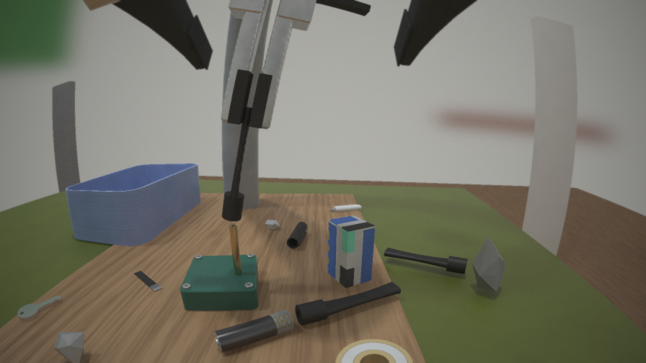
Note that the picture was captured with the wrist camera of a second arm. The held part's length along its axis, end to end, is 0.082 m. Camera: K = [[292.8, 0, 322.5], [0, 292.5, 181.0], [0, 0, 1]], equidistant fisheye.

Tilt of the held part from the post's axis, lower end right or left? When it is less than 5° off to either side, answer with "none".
Left

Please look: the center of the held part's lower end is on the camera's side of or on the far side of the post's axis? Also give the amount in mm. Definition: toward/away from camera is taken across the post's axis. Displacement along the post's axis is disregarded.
Unclear from this view: probably between 2.0 mm to the camera's side and 8.0 mm to the far side. I'd look again from closer, or from another side.

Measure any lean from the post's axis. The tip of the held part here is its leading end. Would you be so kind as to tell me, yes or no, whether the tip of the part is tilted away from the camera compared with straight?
Yes

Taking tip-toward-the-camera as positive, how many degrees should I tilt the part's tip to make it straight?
6 degrees
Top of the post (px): [232, 224]
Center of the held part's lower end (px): [231, 217]
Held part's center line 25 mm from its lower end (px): [235, 185]
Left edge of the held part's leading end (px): [221, 216]
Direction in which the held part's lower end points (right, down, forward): [-0.22, 0.95, 0.23]
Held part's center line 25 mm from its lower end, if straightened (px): [229, 184]
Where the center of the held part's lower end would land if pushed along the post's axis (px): [231, 222]
